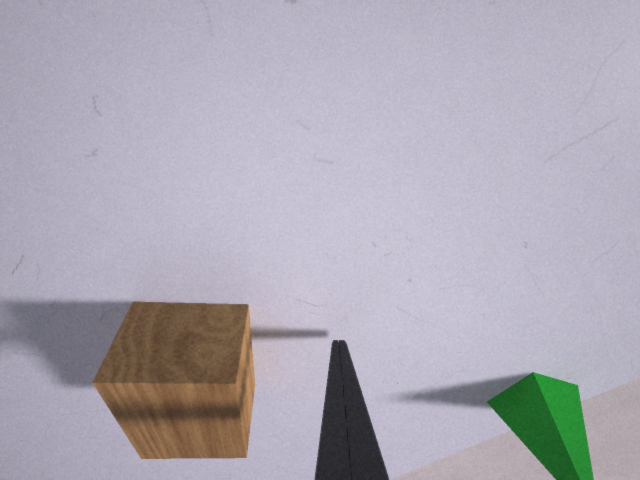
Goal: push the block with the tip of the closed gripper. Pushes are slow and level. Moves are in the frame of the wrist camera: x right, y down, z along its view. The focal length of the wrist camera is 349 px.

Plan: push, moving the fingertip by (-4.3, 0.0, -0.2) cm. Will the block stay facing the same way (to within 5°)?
No

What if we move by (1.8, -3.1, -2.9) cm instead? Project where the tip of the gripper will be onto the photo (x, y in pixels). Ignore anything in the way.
(405, 267)

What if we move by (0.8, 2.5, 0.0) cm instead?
(359, 408)
